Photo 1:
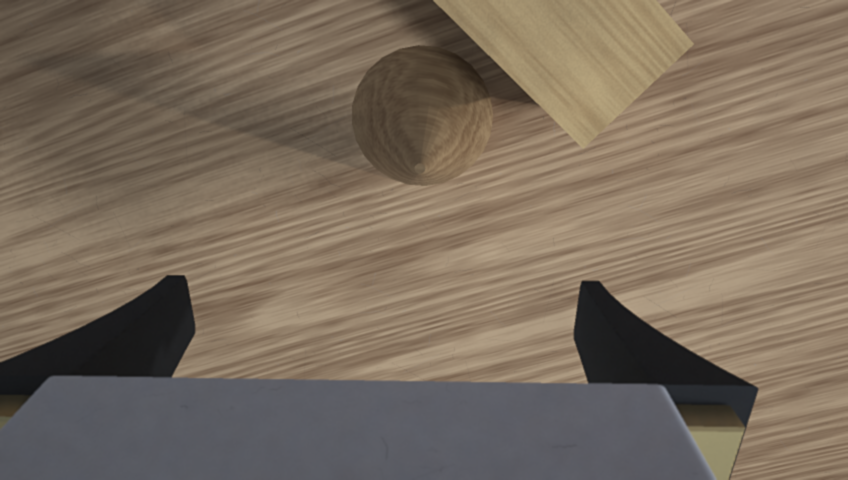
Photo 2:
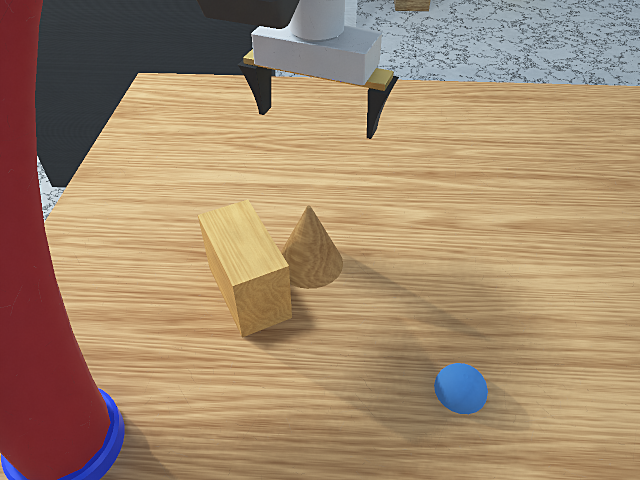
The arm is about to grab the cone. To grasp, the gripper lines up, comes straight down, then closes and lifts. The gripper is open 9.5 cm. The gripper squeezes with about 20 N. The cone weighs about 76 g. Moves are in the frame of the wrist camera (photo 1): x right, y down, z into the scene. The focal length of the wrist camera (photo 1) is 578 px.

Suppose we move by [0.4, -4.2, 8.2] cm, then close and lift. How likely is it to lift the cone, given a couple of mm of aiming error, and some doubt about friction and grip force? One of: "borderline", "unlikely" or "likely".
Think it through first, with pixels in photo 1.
Open fingertips: [286, 171] and [531, 174]
Their height above the table: 8.8 cm
Way in: clear.
Between the pads: nothing. They close 0.5 cm short of it.
Answer: unlikely

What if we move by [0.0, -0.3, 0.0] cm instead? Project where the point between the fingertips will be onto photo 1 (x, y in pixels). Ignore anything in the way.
[383, 293]

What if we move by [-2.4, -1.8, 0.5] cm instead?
[292, 232]
